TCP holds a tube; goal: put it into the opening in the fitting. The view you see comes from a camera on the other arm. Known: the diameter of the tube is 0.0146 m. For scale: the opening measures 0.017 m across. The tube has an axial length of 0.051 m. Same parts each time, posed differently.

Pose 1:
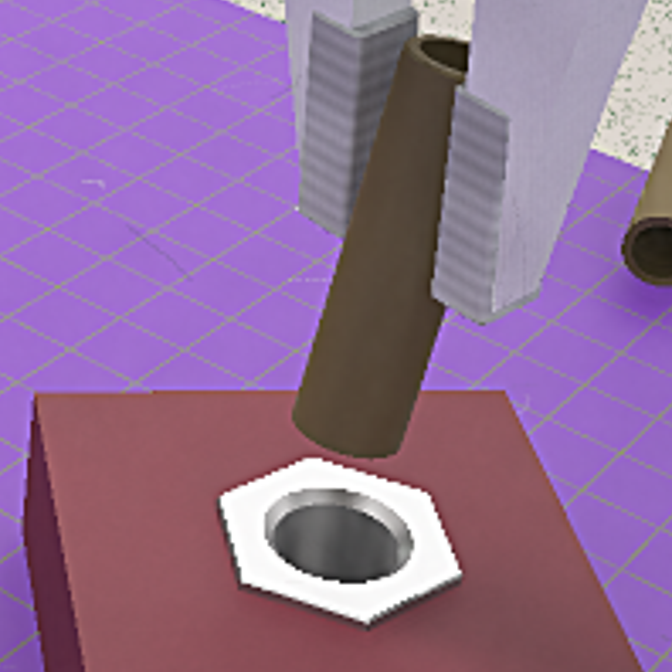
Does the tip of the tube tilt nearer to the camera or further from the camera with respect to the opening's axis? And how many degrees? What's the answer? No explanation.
Nearer, 7 degrees

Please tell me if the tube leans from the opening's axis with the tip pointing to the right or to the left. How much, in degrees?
Left, 6 degrees

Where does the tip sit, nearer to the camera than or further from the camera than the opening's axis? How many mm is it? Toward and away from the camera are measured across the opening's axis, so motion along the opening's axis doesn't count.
Nearer, 1 mm

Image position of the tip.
(346, 427)

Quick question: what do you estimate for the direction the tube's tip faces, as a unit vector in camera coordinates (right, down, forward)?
[-0.23, 0.87, 0.43]

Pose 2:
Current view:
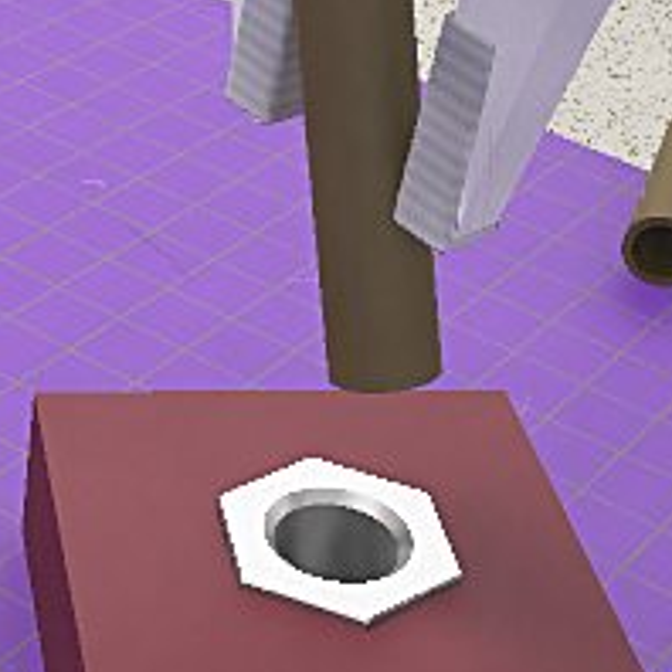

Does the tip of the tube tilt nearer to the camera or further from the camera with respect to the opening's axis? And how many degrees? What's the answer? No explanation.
Nearer, 14 degrees

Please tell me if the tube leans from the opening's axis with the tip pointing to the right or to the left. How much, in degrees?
Right, 15 degrees

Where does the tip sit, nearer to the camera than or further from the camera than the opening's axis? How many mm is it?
Further, 3 mm

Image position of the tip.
(385, 373)

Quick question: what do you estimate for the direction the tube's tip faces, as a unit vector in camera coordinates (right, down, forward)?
[0.11, 0.95, 0.29]

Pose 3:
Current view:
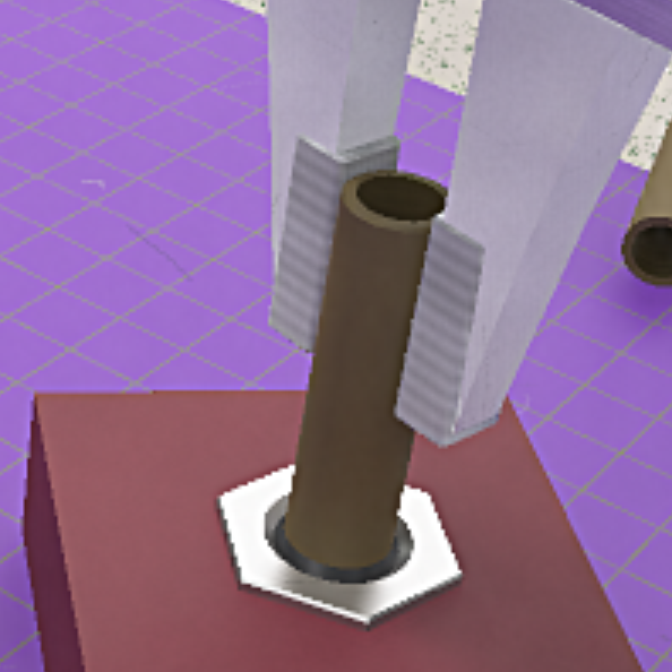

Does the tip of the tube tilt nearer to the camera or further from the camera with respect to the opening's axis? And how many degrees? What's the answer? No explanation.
0 degrees

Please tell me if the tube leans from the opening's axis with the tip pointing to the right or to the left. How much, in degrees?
0 degrees

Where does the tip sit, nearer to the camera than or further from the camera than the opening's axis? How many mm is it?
0 mm

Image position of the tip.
(338, 533)

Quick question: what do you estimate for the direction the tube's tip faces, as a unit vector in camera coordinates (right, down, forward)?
[-0.10, 0.84, 0.53]

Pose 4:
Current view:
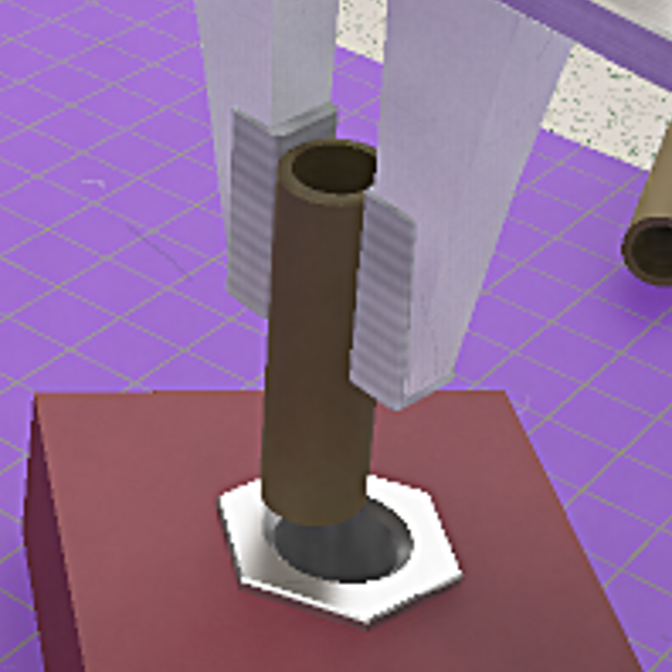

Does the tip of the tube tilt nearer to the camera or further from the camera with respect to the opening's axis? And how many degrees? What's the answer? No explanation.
Further, 5 degrees

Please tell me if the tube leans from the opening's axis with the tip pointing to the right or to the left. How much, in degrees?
Right, 4 degrees

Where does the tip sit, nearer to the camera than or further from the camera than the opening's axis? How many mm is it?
Further, 5 mm

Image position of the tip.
(313, 489)

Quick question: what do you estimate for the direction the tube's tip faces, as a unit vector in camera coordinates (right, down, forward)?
[-0.01, 0.80, 0.60]
